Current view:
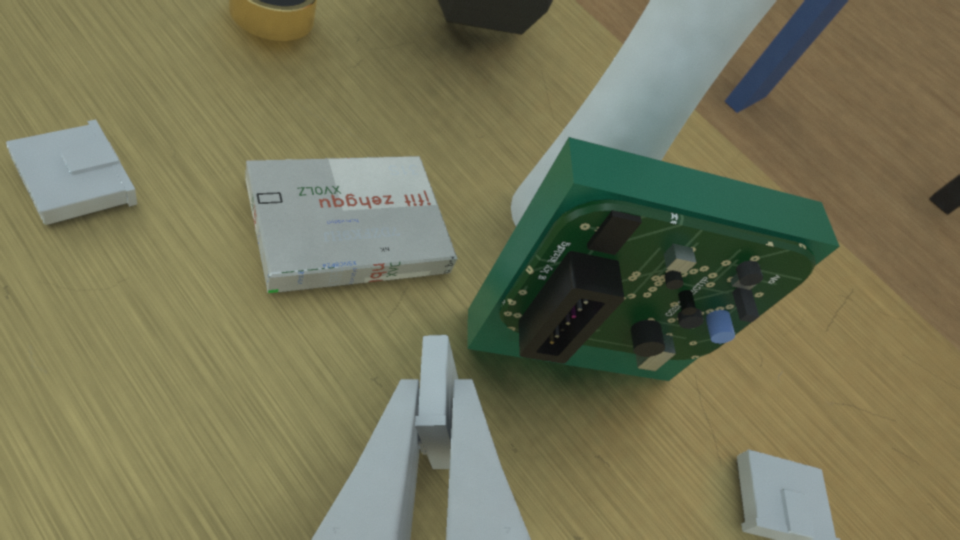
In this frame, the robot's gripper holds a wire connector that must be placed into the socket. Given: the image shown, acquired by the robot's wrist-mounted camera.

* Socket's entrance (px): (568, 329)
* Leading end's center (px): (442, 360)
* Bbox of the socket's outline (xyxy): [535, 298, 606, 356]
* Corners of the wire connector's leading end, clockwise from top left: (422, 335), (447, 334), (459, 383), (437, 384)
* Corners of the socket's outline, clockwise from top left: (580, 298), (606, 303), (558, 356), (535, 352)
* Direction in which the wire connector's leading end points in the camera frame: [0.00, -0.81, 0.58]
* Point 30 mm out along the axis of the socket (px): (580, 464)
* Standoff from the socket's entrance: 2.2 mm
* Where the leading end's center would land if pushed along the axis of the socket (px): (442, 352)

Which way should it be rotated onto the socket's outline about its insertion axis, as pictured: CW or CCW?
CW

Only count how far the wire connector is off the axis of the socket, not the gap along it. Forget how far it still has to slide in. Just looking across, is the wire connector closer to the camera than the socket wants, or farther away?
farther away

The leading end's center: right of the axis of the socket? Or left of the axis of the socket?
Left

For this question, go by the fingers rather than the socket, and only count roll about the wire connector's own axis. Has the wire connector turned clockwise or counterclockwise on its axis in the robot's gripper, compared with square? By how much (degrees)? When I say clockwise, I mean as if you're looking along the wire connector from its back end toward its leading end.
Counterclockwise, 5°

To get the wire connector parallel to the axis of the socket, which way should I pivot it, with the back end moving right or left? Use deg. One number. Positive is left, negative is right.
0
